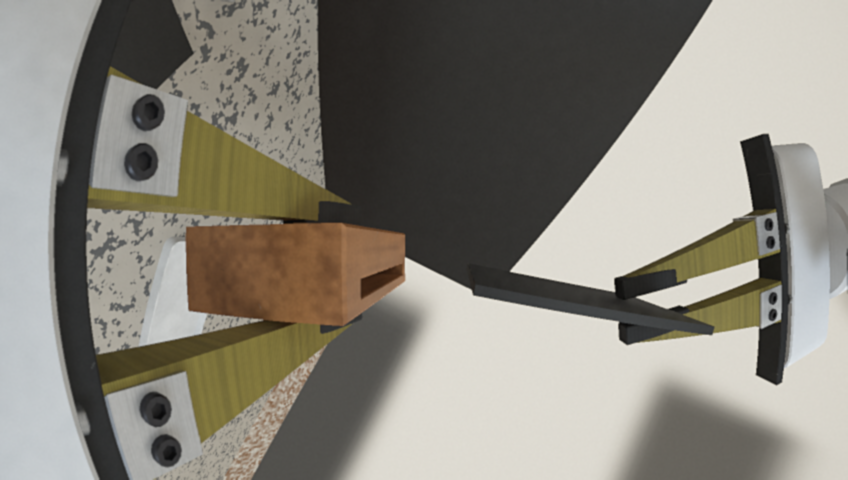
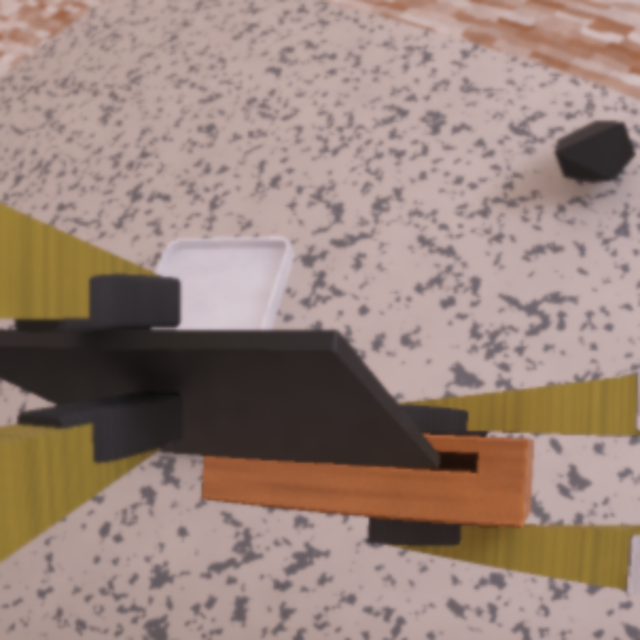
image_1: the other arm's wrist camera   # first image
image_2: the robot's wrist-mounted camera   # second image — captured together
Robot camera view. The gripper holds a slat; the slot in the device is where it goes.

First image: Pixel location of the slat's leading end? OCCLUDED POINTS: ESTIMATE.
(469, 275)

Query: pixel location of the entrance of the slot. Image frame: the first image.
(387, 276)

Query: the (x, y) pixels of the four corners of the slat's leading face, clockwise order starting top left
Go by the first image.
(467, 263), (474, 284), (472, 295), (466, 269)

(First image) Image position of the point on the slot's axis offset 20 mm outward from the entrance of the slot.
(444, 276)

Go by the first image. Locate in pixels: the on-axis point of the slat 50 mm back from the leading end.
(596, 299)

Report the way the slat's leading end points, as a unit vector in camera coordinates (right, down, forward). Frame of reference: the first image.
[-0.98, -0.20, 0.08]

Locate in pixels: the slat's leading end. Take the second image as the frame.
(292, 455)

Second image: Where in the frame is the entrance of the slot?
(344, 455)

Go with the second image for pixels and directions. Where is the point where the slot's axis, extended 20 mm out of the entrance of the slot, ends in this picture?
(321, 455)

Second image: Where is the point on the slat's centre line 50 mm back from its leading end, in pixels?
(198, 399)

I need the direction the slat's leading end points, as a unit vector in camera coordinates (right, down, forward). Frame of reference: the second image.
[0.29, 0.38, 0.88]

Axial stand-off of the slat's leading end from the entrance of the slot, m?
0.0289 m

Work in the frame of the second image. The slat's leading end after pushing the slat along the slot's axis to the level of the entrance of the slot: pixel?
(329, 455)

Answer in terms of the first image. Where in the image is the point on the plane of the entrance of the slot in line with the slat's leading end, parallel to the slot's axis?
(390, 274)

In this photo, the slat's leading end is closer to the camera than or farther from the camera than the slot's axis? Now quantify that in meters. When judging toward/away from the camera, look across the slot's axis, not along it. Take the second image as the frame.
Farther, 0.0041 m

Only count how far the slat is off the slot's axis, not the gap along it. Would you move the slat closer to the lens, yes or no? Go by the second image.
Yes

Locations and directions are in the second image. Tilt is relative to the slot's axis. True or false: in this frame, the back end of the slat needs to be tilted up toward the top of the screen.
False

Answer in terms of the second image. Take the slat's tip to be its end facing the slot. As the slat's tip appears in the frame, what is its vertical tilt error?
Tip tilted down

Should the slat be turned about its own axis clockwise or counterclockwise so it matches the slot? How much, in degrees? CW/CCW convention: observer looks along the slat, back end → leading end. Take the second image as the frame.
Clockwise, 1°

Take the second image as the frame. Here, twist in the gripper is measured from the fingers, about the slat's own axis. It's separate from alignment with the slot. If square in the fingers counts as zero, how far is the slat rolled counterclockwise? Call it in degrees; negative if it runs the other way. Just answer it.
0

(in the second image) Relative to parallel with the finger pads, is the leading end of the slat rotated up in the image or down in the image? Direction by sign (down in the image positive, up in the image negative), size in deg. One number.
22

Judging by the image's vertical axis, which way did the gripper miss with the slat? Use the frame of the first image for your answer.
Up

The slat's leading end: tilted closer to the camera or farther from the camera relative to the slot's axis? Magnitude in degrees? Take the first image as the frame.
Closer, 1°

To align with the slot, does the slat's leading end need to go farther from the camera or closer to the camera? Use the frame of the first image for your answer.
Closer

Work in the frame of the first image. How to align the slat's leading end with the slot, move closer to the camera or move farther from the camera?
Closer
